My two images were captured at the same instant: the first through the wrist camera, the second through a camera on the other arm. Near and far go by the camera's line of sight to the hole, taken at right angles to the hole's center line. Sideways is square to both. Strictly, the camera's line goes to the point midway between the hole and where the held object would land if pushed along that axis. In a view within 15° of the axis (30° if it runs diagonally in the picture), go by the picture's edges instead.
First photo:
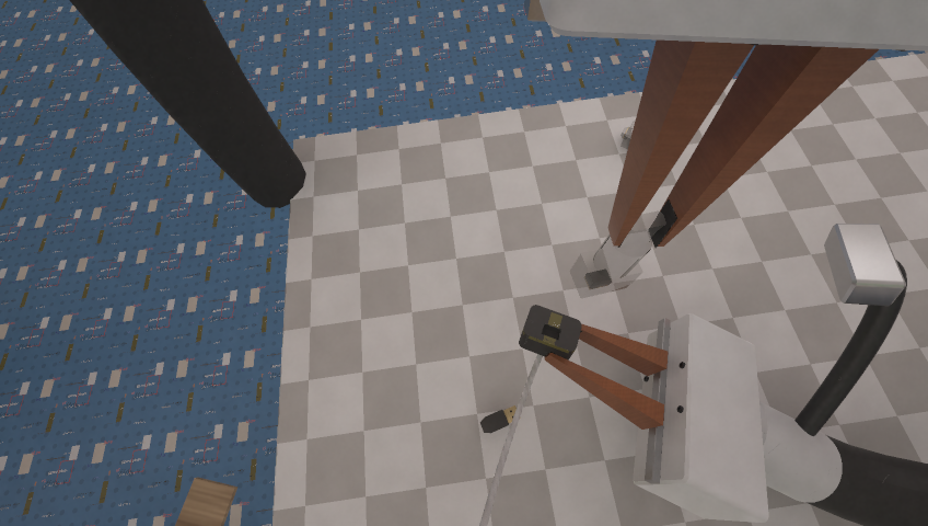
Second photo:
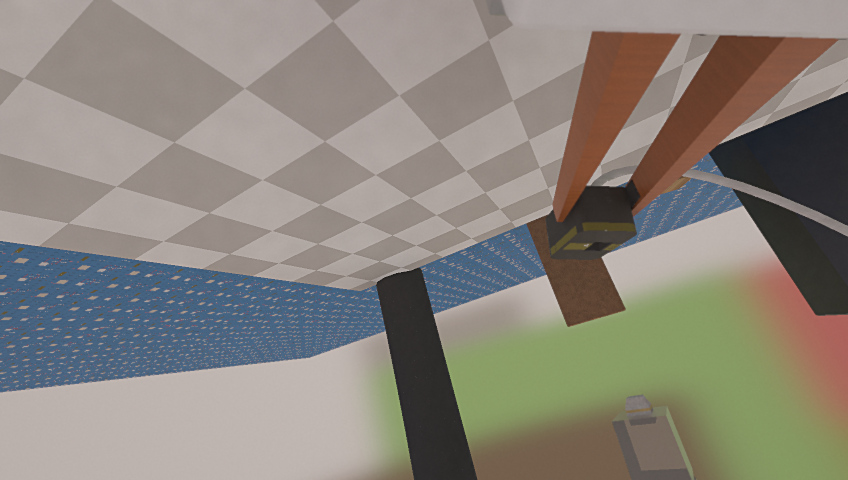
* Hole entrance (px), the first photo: (551, 331)
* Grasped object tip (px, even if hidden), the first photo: (594, 283)
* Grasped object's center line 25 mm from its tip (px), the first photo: (610, 264)
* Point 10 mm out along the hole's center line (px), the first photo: (554, 325)
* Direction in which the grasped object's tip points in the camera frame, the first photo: [-0.04, 0.45, 0.89]
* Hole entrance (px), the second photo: (597, 247)
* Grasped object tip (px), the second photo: (634, 396)
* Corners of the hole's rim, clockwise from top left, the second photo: (583, 251), (595, 242), (613, 242), (599, 251)
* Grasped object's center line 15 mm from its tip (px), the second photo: (651, 440)
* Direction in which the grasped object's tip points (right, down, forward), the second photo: [-0.16, -0.90, 0.41]
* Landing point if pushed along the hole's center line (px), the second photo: (603, 239)
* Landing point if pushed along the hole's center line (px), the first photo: (565, 333)
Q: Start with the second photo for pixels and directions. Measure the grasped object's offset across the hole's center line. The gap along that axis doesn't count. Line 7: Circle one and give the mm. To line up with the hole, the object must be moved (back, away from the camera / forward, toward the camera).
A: Back, away from the camera, 9.8 mm
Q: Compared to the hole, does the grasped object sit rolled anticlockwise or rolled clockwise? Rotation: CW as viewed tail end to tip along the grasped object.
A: Anticlockwise
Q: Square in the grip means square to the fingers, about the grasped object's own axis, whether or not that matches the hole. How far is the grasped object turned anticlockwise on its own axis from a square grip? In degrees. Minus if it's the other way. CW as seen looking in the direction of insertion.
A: 13.5
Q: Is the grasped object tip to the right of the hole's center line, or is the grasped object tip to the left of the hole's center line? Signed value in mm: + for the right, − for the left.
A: 3.1
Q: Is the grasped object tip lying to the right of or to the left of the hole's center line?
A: Right
